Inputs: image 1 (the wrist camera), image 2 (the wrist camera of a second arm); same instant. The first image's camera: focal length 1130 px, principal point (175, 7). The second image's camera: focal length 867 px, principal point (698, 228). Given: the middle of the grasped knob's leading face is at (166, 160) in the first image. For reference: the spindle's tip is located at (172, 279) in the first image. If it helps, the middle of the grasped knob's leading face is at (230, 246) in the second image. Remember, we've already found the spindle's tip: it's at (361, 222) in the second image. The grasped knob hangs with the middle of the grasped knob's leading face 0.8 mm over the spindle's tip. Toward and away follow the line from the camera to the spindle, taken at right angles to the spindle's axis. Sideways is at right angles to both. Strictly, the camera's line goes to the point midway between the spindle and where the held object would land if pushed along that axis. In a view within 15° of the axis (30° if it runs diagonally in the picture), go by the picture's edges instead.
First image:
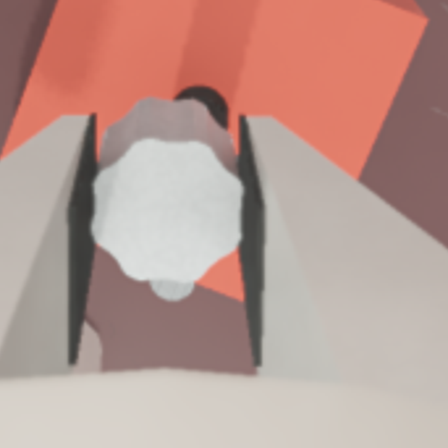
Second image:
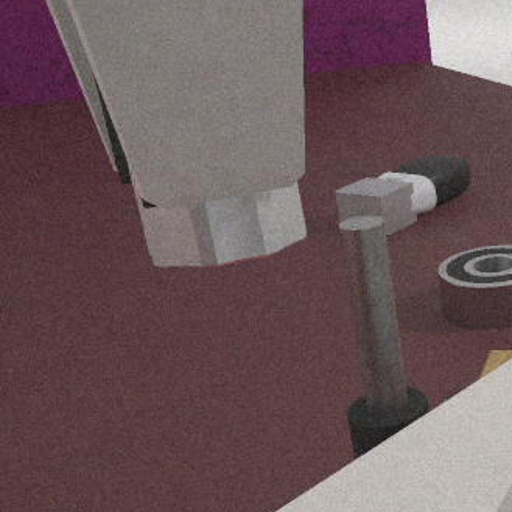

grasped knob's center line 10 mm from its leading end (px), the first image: (167, 189)
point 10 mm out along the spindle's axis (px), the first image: (166, 315)
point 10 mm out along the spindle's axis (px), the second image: (351, 151)
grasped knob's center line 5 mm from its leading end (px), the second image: (222, 207)
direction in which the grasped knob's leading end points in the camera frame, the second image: [0.06, 0.96, 0.28]
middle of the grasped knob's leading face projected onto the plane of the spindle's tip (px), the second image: (232, 252)
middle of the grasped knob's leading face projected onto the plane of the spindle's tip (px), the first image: (167, 158)
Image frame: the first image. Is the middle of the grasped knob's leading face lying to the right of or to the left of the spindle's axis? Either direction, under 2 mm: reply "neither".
left
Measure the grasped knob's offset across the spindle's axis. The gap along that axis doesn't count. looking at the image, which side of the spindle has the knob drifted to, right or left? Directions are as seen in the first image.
left
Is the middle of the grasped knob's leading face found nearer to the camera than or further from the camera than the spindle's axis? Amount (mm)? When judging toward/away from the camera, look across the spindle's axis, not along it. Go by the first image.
15.9 mm nearer
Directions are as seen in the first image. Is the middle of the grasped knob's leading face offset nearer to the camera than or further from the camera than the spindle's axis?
nearer
